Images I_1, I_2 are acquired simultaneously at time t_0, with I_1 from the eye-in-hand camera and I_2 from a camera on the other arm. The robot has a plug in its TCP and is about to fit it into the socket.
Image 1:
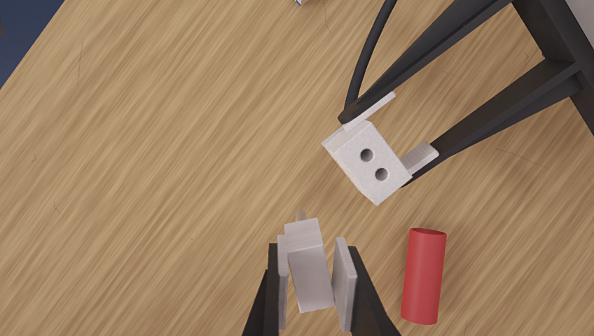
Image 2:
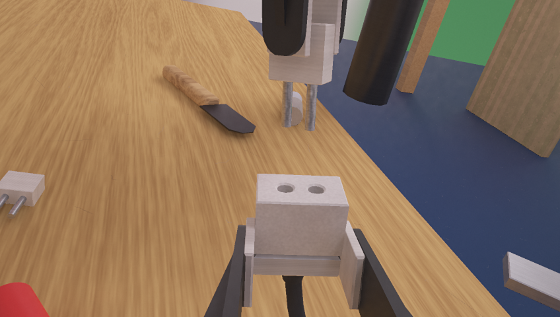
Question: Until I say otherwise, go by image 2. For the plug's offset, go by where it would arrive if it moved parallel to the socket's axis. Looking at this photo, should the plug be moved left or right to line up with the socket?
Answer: It should be moved right.

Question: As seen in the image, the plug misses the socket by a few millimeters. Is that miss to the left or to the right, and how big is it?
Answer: To the left, 2 mm

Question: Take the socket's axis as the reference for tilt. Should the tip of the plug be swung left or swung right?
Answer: It should be swung left.

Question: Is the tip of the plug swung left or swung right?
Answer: It's swung right.

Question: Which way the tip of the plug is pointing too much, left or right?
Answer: It points too much to the right.

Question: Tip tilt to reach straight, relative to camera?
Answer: 7.1° away from the camera.

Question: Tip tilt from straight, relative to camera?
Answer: 7.1° toward the camera.

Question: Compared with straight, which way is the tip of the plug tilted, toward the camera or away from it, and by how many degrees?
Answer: Toward the camera, 7.1°

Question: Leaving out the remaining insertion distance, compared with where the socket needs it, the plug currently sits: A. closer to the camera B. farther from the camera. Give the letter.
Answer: B

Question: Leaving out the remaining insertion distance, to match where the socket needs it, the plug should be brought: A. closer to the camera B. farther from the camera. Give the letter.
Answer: A
